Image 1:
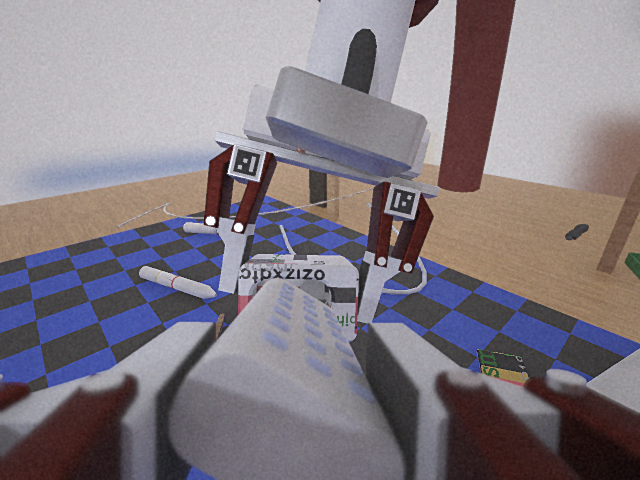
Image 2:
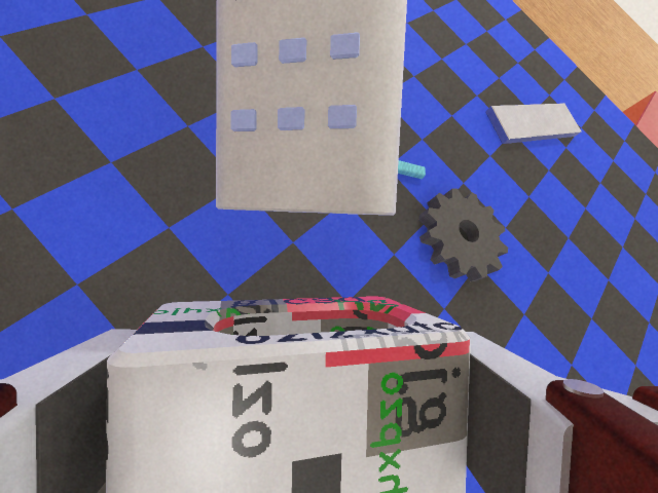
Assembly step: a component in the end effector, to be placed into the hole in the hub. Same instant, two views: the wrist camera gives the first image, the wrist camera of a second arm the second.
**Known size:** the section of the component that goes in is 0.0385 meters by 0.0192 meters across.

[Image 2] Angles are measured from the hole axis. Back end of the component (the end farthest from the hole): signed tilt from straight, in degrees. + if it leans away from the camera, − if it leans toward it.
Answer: -4°
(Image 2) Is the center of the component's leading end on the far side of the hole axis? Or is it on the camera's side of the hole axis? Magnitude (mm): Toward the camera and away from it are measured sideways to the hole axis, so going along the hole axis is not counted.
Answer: camera's side, 2.3 mm
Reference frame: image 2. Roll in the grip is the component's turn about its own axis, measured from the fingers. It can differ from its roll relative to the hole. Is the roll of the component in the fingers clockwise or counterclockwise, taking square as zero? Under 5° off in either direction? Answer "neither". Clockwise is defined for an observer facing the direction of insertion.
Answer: clockwise
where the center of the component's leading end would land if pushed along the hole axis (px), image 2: (302, 317)
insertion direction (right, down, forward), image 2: [-0.02, 1.00, 0.02]
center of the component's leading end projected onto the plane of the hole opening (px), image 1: (297, 298)
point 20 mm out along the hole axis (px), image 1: (290, 312)
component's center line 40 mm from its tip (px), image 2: (310, 17)
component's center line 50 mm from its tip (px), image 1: (294, 345)
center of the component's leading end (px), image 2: (305, 212)
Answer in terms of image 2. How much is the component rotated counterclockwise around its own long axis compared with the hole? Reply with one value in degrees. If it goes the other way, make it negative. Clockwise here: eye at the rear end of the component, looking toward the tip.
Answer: -30
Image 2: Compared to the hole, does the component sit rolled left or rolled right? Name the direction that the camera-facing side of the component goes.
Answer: left
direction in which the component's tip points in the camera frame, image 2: [-0.04, 0.99, 0.09]
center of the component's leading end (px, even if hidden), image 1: (296, 310)
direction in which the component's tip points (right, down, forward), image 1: [-0.06, 0.01, 1.00]
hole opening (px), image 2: (314, 315)
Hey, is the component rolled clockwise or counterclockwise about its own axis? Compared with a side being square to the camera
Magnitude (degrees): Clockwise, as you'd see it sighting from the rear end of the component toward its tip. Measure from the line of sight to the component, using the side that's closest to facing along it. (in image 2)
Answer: clockwise, 18°
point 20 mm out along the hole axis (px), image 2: (316, 227)
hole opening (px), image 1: (291, 301)
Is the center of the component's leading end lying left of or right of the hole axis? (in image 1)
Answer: right
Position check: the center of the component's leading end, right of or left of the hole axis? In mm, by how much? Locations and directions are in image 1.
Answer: right, 3.0 mm
